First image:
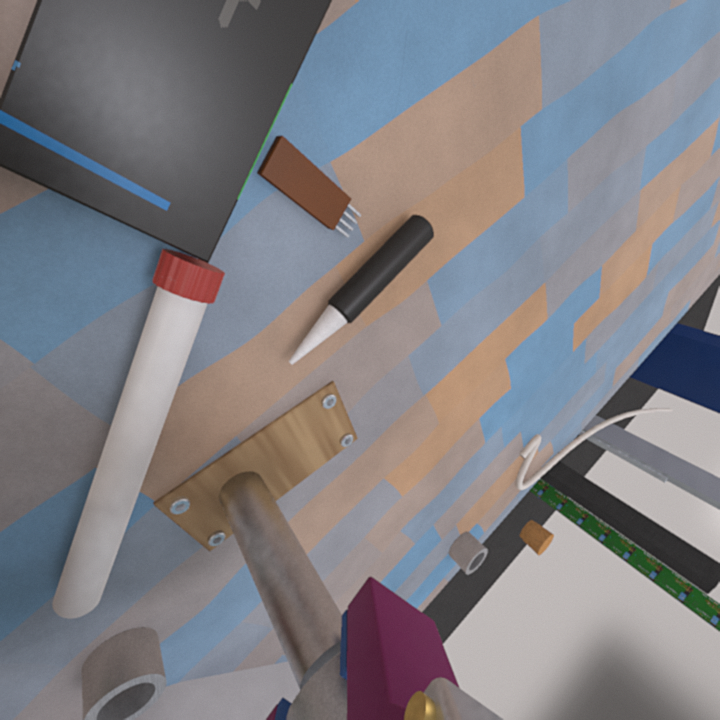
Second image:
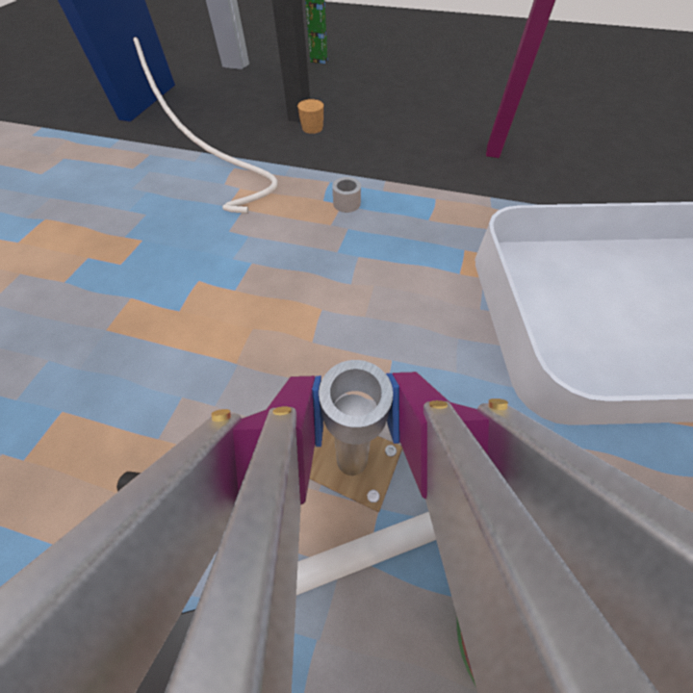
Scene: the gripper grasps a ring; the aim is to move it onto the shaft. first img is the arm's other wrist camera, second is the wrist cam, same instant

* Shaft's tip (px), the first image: (329, 664)
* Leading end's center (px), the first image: (333, 682)
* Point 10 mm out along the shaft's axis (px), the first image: (352, 708)
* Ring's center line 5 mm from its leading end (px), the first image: (344, 704)
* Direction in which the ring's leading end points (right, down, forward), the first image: [-0.57, -0.40, 0.72]
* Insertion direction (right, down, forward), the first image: [-0.57, -0.40, 0.72]
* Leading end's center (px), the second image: (355, 412)
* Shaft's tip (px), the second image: (352, 413)
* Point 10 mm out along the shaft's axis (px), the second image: (353, 403)
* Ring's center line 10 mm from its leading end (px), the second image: (355, 401)
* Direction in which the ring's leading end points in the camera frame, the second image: [0.00, 0.54, 0.84]
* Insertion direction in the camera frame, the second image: [0.00, 0.54, 0.84]
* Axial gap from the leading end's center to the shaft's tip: 3.3 mm
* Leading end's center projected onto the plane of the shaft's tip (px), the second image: (355, 415)
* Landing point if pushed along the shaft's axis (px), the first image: (326, 668)

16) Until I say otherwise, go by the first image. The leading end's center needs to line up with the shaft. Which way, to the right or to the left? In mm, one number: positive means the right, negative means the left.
1.1

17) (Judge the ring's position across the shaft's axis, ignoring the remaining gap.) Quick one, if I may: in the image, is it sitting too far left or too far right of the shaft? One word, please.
left
